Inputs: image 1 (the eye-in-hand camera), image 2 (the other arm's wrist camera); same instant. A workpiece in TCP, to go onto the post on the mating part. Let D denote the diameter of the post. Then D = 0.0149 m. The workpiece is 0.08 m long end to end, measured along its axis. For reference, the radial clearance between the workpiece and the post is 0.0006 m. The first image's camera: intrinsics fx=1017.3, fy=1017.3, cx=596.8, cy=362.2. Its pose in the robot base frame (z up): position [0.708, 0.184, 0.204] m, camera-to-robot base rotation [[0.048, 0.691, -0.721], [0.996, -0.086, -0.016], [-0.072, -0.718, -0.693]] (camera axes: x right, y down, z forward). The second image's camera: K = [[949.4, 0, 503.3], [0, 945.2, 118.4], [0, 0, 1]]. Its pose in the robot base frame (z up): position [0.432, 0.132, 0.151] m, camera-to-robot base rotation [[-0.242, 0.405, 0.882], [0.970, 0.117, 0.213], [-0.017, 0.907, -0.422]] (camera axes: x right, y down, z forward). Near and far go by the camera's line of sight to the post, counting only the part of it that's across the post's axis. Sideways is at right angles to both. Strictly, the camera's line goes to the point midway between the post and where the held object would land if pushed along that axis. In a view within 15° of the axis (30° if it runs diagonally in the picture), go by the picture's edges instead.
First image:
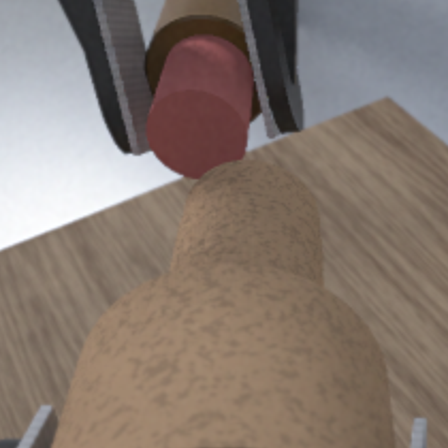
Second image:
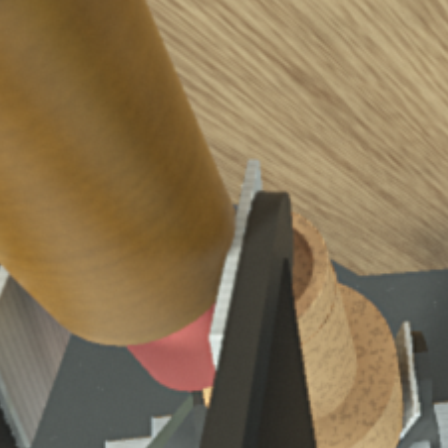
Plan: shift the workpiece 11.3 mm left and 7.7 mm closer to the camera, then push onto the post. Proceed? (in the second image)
Yes. It's already straight, so go ahead.
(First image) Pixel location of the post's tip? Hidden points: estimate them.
x=197, y=136
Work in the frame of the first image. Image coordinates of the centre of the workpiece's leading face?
x=253, y=219
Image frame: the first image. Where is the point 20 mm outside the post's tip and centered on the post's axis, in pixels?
x=186, y=191
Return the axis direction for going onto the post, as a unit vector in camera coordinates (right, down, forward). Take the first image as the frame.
[-0.23, -0.56, 0.79]
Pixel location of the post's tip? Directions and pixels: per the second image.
x=197, y=335
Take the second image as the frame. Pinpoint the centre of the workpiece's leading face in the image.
x=258, y=268
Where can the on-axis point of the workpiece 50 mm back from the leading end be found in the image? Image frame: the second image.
x=302, y=372
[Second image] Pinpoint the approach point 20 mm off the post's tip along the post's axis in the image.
x=227, y=380
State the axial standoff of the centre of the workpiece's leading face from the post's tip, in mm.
6.4 mm
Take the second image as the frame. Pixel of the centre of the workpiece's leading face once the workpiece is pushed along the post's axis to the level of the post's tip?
x=250, y=250
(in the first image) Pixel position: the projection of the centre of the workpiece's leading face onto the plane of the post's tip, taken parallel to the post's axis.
x=254, y=201
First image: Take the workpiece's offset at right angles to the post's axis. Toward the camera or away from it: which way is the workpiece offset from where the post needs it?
Away
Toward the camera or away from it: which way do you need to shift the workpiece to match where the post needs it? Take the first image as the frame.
Toward
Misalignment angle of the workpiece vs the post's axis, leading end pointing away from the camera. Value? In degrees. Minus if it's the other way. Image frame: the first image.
0.1
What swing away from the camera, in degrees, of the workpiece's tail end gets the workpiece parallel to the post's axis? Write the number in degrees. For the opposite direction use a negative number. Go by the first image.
0.1
